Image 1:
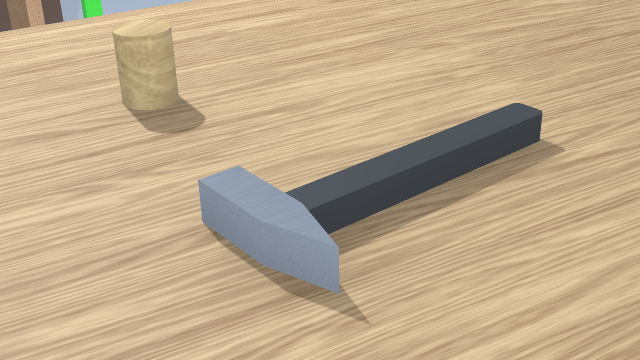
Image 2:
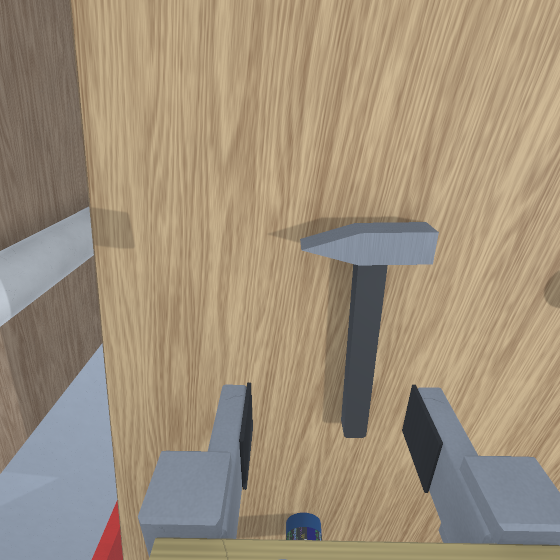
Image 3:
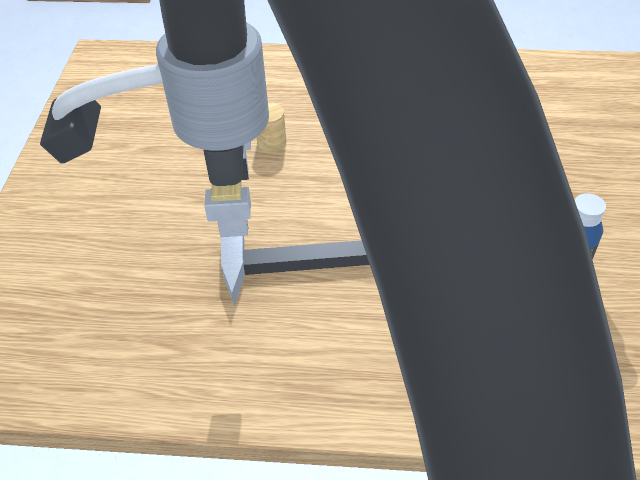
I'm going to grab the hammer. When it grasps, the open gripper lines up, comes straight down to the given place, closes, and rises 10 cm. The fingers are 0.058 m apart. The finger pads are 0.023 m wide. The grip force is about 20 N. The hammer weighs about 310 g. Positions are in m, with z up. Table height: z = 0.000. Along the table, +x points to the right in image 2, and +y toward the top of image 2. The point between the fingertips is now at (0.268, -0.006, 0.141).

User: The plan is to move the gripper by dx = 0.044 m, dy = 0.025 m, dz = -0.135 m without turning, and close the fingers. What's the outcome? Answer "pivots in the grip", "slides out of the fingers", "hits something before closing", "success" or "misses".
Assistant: hits something before closing

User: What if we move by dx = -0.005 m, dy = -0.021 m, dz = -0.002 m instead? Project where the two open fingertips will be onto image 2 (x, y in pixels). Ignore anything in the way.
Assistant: (243, 440) and (385, 442)

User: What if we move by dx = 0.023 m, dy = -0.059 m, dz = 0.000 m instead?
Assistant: (306, 503) and (436, 506)

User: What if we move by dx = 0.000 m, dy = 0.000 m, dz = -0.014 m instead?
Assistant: (255, 379) and (395, 381)

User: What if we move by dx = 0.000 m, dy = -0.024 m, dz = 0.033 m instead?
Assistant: (246, 537) and (426, 541)

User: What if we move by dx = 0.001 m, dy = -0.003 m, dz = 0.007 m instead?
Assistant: (254, 428) and (415, 430)

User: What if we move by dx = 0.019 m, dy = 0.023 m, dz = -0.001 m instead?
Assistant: (304, 355) and (470, 357)

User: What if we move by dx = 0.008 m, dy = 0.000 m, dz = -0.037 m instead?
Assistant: (275, 346) and (398, 347)

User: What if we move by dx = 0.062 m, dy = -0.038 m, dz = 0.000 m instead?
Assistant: (401, 474) and (539, 476)
